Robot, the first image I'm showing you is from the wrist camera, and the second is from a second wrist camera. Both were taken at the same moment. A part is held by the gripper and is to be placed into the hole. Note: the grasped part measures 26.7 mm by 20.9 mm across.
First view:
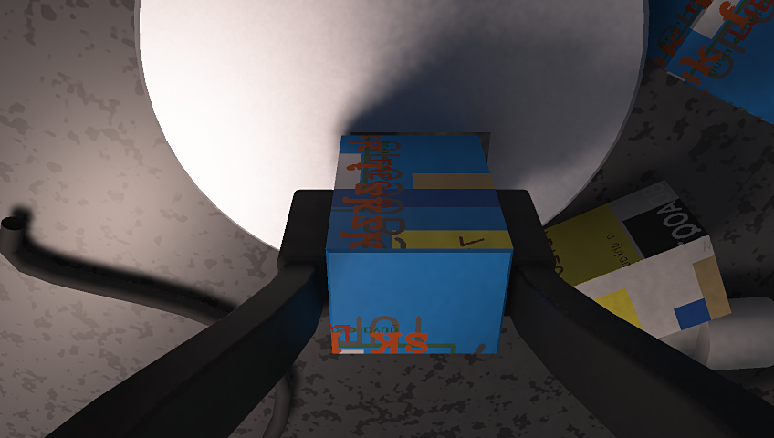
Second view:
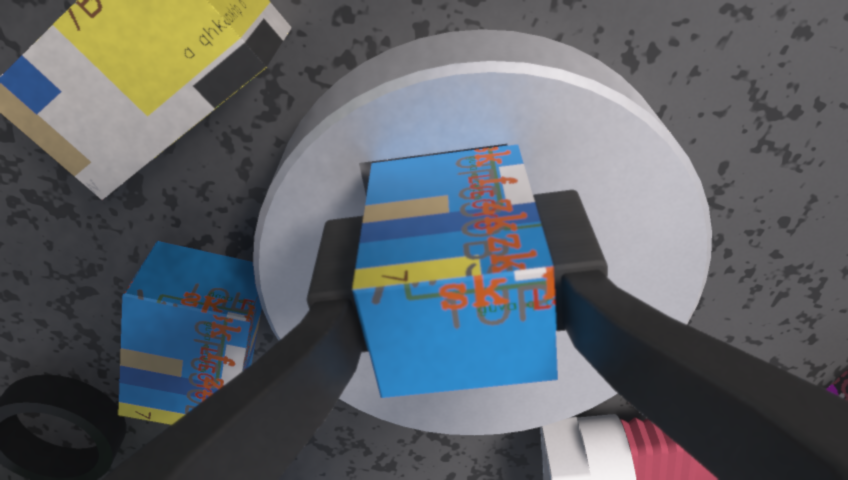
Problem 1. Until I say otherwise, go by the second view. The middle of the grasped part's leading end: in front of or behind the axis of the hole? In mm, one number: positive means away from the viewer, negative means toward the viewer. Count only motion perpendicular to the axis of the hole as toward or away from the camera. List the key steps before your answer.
The second view: leading end at (451, 202), hole at (440, 203)
The first view: leading end at (408, 181), hole at (418, 180)
Let g be the gap along the axis, d the offset away from the second view's camera, and s the offset to the right in the second view
s ≈ 2.1 mm
In the second view it looks -0.2 mm out along the axis: 0.5 g + 0.87 d - 0.01 s = -0.2
In the first view it looks 0.0 mm out along the axis: 0.49 g - 0.85 d - 0.17 s = 0.0
Solving: g = 0.2 mm, d = -0.3 mm
So: -0.3
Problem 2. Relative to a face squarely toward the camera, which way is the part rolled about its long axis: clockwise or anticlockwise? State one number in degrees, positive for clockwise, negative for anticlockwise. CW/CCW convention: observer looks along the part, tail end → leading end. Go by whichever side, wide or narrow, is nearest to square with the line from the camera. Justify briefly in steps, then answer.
Across its leading end, its midline runs from (384, 210) to (519, 193)
Square to the camera, that would run from (383, 207) to (519, 197)
So it's rolled about 3° anticlockwise
So: -3
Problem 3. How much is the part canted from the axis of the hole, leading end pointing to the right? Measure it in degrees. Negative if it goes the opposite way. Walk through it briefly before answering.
Leading end at (451, 202)
30 mm back along its center line: (458, 300)
If it were straight, that would be at (458, 300)
The difference has a component of 0.0 px to the left
At about 6.6 px/mm, that's 0.0 / 6.6 = 0.0 mm
Its tail end leans asin(0.0 / 30) = 0° that way
So: 0
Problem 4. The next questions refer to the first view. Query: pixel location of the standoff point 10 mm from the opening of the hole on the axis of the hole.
(421, 205)
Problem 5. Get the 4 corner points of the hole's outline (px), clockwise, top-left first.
(350, 132), (490, 132), (480, 223), (353, 223)
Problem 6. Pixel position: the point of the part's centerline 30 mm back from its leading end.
(414, 271)
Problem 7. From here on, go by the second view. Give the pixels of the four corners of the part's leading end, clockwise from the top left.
(374, 164), (515, 145), (522, 237), (392, 253)
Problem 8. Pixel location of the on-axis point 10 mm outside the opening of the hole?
(441, 232)
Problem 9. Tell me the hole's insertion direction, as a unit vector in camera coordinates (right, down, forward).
[0.00, -0.55, 0.84]
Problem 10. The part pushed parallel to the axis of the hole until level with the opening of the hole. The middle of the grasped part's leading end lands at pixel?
(451, 201)
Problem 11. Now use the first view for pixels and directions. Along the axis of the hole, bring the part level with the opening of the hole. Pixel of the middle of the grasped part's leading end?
(408, 180)
